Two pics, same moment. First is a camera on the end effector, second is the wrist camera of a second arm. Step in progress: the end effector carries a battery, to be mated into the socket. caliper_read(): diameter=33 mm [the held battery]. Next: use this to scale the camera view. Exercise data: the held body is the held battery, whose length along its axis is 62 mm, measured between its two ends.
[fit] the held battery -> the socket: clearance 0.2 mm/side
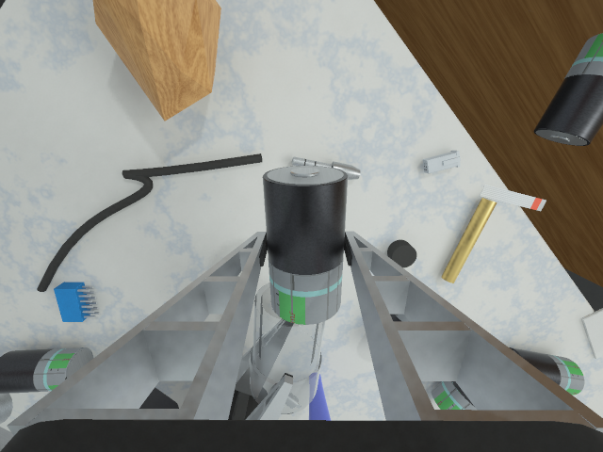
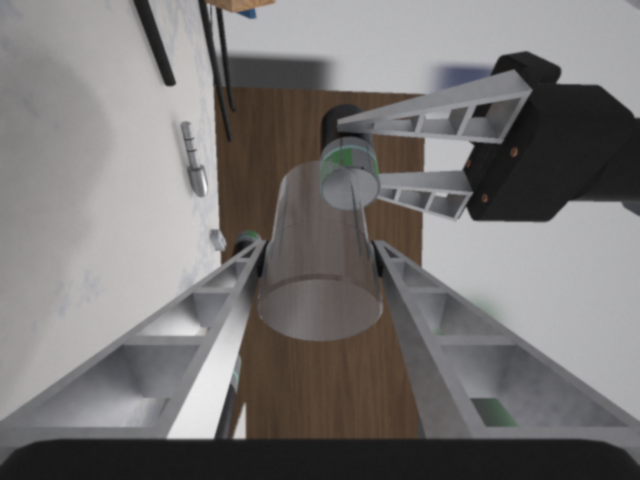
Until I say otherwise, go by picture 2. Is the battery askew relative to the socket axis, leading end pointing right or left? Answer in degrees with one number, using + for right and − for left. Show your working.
Leading end at (350, 190)
50 mm back along its center line: (345, 137)
If it were straight, that would be at (344, 144)
The difference has a component of 1.0 px right
At about 1.54 px/mm, that's 1.0 / 1.54 = 0.6 mm
Its back end leans asin(0.6 / 50) = 1° that way, so its leading end points left
=> -1

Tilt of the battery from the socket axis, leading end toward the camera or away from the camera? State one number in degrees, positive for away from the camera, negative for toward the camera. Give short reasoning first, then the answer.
Leading end at (350, 190)
50 mm back along its center line: (345, 137)
If it were straight, that would be at (344, 144)
The difference has a component of 7.1 px toward the camera
At about 1.42 px/mm, that's 7.1 / 1.42 = 5.0 mm
Its back end leans asin(5.0 / 50) = 6° that way, so its leading end points away from the camera
=> 6

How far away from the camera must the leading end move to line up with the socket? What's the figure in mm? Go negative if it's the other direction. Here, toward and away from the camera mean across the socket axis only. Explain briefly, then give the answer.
Picture 2: leading end at (350, 190), socket at (320, 195)
Picture 1: leading end at (305, 300), socket at (291, 299)
Let g be the gap along the axis, d the offset away from picture 2's camera, and s the offset to the right in picture 2
s ≈ 15.7 mm
In picture 2 it looks 2.8 mm out along the axis: 0.62 g - 0.79 d + 0.07 s = 2.8
In picture 1 it looks 6.8 mm across the axis (right is positive): 1.0 d - 0.09 s = 6.8
Solving: g = 13.2 mm, d = 8.2 mm
=> -8.2

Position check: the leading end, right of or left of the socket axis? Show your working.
Leading end at (350, 190), socket at (320, 195)
Gap along the axis ≈ 13.5 mm
Pushed straight in, it lands at (351, 206)
Its miss has a component of 31.3 px right
Scale that way ≈ 1.99 px/mm
Offset = 31.3 / 1.99 = 15.7 mm
=> right
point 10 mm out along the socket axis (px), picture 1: (293, 284)
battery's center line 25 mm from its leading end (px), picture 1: (305, 254)
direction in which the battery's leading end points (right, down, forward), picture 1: [0.01, 0.91, 0.41]
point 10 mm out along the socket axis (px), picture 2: (320, 183)
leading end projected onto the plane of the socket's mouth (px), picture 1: (303, 322)
